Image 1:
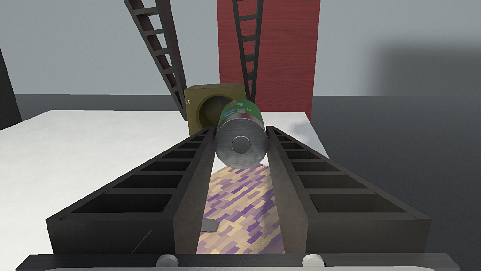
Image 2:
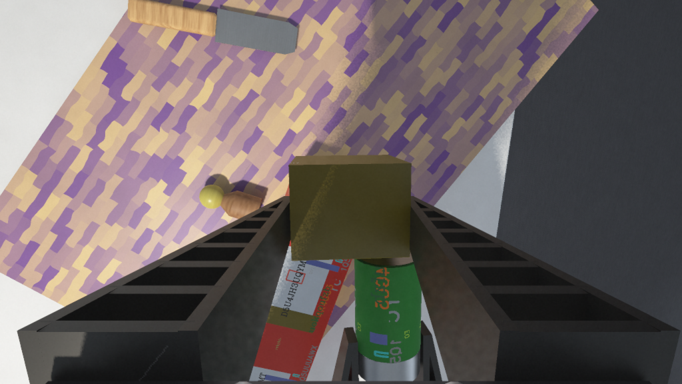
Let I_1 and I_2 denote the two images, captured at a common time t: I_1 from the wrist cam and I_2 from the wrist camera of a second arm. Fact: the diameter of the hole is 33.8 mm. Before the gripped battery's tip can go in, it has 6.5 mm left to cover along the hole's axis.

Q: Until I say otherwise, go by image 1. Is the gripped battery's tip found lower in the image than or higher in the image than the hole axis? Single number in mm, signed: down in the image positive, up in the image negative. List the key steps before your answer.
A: Leading end at [241, 119], hole at [218, 116]
Gap along the axis ≈ 6.5 mm
Pushed straight in, it lands at [241, 117]
Its miss has a component of 0.7 px down in the image
Scale that way ≈ 1.19 px/mm
Offset = 0.7 / 1.19 = 0.6 mm
Answer: 0.6

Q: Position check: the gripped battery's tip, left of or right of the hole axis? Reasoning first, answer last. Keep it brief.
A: Leading end at [241, 119], hole at [218, 116]
Gap along the axis ≈ 6.5 mm
Pushed straight in, it lands at [241, 117]
Its miss has a component of 22.7 px right
Scale that way ≈ 1.21 px/mm
Offset = 22.7 / 1.21 = 18.8 mm
Answer: Right

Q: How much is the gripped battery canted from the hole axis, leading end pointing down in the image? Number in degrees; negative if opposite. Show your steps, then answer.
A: Leading end at [241, 119]
50 mm back along its center line: [241, 138]
If it were straight, that would be at [240, 135]
The difference has a component of 3.5 px down in the image
At about 1.51 px/mm, that's 3.5 / 1.51 = 2.3 mm
Its rear end leans asin(2.3 / 50) = 3° that way, so its leading end points up in the image
Answer: -3

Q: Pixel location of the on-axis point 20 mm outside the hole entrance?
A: [216, 121]

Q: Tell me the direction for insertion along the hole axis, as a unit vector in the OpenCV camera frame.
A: [0.00, -0.26, 0.97]

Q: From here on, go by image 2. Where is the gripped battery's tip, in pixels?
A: [388, 254]

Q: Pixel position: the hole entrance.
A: [349, 243]

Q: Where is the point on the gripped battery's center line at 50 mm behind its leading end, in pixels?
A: [387, 347]

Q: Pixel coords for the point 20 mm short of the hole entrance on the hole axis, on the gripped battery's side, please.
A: [350, 283]

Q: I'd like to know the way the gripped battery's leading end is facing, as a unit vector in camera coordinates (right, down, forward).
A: [-0.01, -0.98, -0.20]

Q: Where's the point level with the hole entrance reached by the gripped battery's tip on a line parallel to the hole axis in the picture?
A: [388, 240]

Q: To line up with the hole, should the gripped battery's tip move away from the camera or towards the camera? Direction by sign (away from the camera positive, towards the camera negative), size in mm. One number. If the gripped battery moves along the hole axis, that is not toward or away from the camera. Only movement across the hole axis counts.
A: -4.2

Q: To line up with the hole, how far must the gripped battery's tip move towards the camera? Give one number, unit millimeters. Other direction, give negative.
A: 4.2

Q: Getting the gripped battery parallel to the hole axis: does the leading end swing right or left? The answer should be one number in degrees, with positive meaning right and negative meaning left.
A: 0
